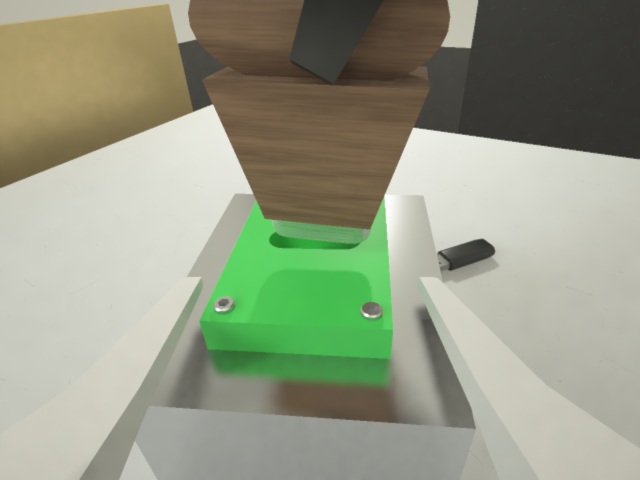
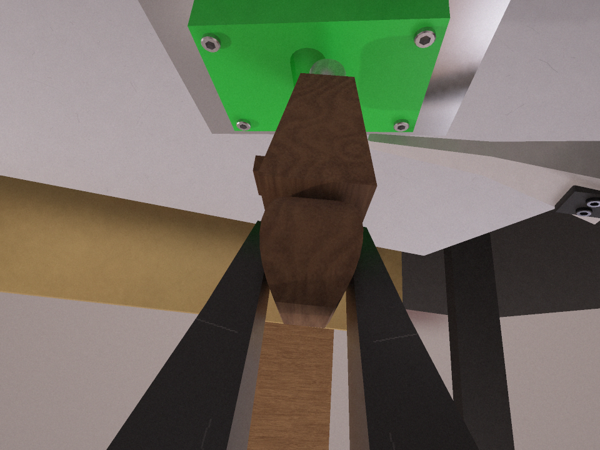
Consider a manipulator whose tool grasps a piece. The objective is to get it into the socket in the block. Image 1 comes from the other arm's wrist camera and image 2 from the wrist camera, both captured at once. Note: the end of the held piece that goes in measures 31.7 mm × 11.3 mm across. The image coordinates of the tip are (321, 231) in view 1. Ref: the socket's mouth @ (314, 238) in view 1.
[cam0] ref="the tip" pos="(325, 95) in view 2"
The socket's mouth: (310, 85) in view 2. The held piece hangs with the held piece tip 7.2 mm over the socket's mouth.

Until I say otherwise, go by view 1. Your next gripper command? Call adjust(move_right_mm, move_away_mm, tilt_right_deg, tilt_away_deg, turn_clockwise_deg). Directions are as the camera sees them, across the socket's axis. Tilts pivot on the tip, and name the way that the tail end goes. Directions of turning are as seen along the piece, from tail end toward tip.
adjust(-2.3, 6.3, -2, -1, -5)
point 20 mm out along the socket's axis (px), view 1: (311, 186)
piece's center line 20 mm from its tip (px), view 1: (321, 173)
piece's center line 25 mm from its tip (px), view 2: (319, 159)
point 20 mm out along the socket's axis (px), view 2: (306, 133)
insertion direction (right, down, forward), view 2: [0.08, -0.93, 0.35]
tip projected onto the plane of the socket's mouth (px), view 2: (327, 78)
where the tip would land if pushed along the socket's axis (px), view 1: (322, 249)
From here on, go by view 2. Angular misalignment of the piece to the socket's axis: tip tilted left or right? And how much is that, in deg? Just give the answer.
1.4° right
